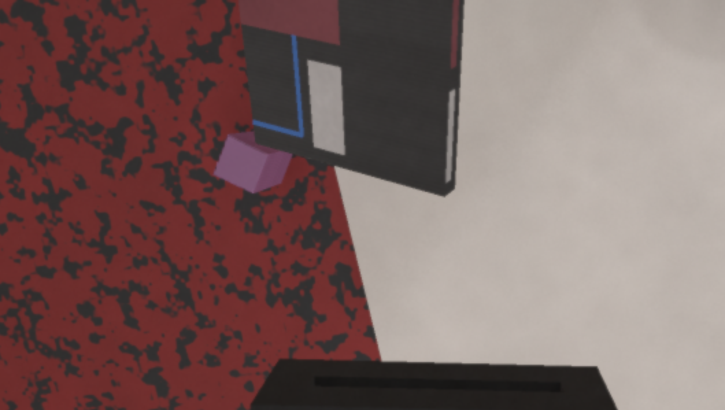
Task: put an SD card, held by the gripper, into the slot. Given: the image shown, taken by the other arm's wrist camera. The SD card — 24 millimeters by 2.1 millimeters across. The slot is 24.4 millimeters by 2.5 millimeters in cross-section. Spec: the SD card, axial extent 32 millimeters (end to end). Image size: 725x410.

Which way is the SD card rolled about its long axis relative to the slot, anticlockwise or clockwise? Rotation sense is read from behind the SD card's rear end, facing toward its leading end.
Clockwise
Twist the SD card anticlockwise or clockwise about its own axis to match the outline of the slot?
Anticlockwise
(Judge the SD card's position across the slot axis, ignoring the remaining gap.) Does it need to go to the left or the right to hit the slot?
right
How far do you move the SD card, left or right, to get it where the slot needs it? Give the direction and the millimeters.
8.7 mm right
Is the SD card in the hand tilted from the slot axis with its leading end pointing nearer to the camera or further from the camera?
Further
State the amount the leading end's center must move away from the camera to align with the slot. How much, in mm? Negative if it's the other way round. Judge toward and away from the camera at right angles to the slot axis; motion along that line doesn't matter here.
-14.8
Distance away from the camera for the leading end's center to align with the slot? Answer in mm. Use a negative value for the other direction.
-14.8
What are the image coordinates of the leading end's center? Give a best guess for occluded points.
(351,166)
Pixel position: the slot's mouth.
(437,384)
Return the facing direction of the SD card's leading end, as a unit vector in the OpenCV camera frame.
[-0.06, 0.81, 0.59]
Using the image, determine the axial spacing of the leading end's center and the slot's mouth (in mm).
18.9 mm
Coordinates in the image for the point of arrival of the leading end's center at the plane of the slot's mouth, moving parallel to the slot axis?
(354,333)
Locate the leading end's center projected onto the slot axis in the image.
(441,188)
